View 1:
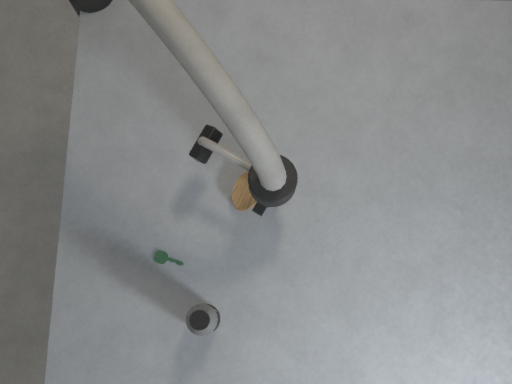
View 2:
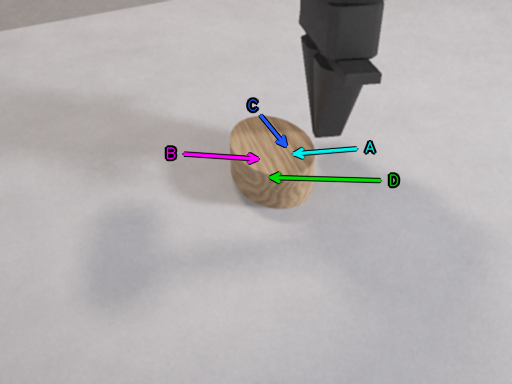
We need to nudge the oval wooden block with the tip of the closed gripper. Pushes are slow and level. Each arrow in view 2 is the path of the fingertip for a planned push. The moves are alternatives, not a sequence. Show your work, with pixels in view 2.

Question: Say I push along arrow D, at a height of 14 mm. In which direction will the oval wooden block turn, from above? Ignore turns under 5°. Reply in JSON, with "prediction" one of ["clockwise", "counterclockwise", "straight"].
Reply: Center of mass: (271, 159)
Path: (379, 180) to (271, 177)
Looking along the push, its line passes 25 mm left of the center of mass.
Pushing on the left turns it clockwise.
Answer: {"prediction": "clockwise"}

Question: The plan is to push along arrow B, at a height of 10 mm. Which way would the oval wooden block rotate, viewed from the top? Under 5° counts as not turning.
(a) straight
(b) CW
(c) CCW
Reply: Center of mass: (271, 159)
Path: (184, 154) to (257, 158)
The line of the push goes through the center of mass.
That leaves almost no lever to turn it.
Answer: a

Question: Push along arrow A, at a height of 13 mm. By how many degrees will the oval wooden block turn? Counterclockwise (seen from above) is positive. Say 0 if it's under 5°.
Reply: Center of mass: (271, 159)
Path: (356, 148) to (294, 153)
The line of the push goes through the center of mass.
That leaves almost no lever to turn it.
Answer: 0
